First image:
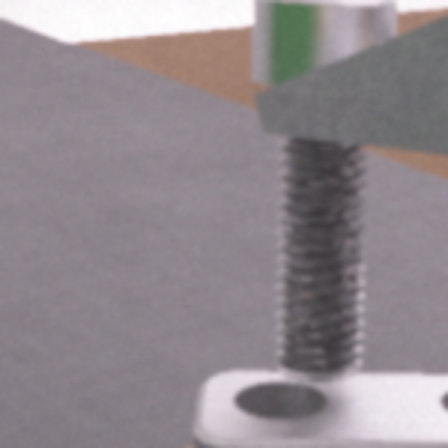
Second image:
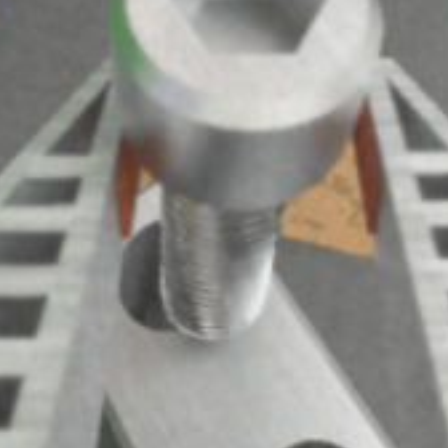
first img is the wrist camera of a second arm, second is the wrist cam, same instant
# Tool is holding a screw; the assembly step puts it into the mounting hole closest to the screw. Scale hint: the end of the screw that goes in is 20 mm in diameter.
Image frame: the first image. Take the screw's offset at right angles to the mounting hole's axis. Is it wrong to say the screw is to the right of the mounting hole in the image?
No
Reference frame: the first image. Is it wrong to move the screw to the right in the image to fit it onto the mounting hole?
Yes
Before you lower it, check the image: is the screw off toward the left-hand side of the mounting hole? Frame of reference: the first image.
No
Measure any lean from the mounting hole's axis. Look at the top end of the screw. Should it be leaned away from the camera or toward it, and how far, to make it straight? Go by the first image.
Toward the camera, 6 degrees
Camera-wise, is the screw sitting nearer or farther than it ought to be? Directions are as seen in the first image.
farther
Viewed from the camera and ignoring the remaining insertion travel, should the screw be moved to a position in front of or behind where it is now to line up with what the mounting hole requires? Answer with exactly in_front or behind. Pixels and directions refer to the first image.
in_front
